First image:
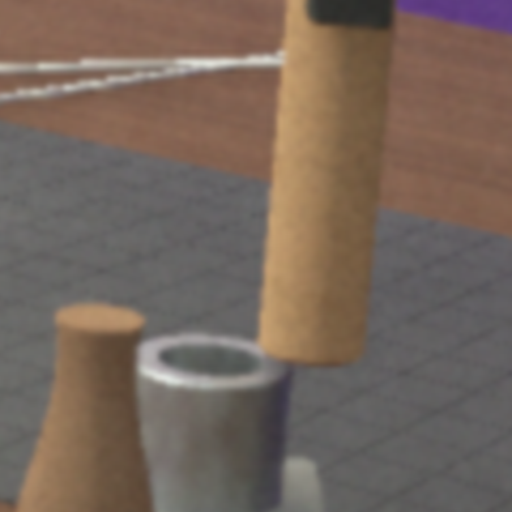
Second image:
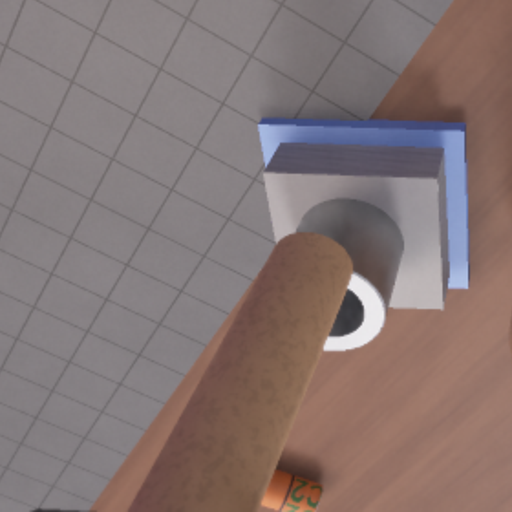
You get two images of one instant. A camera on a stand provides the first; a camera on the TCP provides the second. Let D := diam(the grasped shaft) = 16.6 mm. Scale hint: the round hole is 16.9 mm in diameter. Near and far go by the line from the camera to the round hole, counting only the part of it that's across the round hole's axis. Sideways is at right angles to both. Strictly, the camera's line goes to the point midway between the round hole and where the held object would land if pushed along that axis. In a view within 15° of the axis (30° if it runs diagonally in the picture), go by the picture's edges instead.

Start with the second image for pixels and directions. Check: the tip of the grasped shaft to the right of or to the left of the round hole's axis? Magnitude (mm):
6 mm left
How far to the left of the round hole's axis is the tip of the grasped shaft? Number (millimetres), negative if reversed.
+6
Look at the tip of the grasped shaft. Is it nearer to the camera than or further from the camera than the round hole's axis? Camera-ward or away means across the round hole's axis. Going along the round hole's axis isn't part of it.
Nearer
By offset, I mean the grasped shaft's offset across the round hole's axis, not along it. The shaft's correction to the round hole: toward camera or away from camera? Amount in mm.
Away from camera, 14 mm.
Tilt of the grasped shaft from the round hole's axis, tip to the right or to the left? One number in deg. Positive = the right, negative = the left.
+2
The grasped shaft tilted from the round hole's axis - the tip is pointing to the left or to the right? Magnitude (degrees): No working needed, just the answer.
2° right
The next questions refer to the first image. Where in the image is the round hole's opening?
(211, 359)
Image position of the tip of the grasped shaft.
(310, 353)
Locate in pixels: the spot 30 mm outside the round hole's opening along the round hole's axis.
(226, 173)
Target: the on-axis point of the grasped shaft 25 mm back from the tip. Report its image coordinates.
(324, 197)
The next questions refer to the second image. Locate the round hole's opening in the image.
(326, 309)
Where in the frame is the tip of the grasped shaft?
(314, 261)
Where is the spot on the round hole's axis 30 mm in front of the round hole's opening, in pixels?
(280, 434)
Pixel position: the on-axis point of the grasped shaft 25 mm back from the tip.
(266, 360)
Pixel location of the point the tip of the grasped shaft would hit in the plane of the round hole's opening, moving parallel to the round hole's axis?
(316, 254)
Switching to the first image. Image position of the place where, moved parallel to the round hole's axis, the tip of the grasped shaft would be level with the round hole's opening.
(309, 365)
